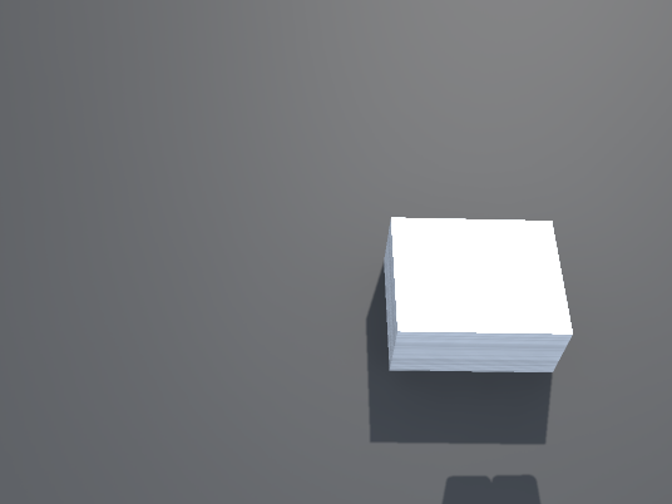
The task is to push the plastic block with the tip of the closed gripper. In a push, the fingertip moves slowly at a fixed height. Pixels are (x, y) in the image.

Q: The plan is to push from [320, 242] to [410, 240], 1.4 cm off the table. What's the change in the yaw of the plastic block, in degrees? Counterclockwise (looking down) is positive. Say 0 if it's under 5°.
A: -17
